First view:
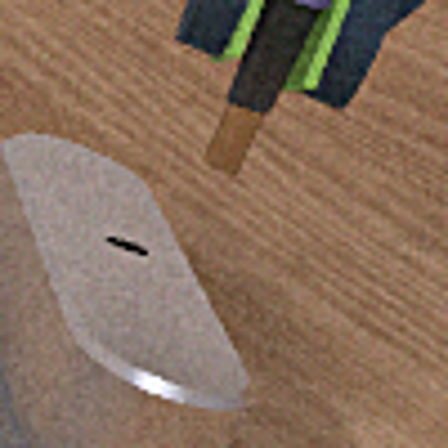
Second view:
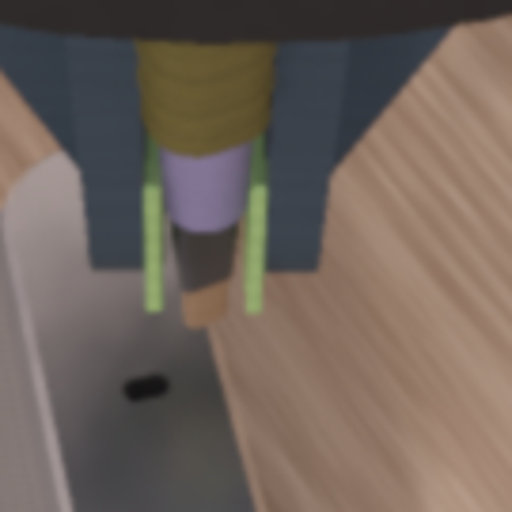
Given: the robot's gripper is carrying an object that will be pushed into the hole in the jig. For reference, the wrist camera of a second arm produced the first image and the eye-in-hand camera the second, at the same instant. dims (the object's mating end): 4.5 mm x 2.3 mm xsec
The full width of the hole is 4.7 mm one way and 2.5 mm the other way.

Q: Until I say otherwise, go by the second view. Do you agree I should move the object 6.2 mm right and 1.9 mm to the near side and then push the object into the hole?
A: Not yet. That move goes the wrong way. Twist the object 10 deg clockwise, as seen from its tail end. Shift the object 6.2 mm left and 1.9 mm to the near side. Then guide it straight in.
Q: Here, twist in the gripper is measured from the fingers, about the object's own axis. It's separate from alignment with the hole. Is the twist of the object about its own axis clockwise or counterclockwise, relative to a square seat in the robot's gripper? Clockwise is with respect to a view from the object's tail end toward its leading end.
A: counterclockwise
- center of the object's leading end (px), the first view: [219, 167]
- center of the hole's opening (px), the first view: [126, 245]
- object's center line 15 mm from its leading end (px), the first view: [274, 45]
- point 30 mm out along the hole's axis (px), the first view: [235, 0]
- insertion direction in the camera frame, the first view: [-0.40, 0.91, 0.13]
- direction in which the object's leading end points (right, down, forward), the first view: [-0.40, 0.91, 0.14]
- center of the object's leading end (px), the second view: [205, 314]
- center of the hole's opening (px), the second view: [146, 387]
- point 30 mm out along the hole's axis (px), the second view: [133, 235]
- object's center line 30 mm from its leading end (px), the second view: [205, 133]
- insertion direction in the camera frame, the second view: [-0.02, 0.44, 0.90]
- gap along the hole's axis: 11.7 mm
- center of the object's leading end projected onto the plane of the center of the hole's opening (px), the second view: [205, 368]
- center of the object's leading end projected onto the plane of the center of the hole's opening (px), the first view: [178, 259]
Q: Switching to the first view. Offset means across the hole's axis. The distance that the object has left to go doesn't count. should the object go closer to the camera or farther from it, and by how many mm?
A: closer to the camera, 2.9 mm
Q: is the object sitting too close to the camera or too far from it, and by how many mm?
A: too far from the camera, 2.9 mm
